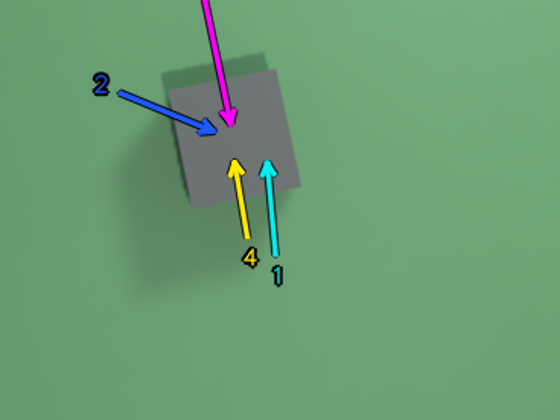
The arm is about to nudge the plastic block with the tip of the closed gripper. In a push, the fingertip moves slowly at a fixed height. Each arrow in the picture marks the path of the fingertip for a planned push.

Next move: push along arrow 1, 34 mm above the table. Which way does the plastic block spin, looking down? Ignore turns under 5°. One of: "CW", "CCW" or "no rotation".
CCW
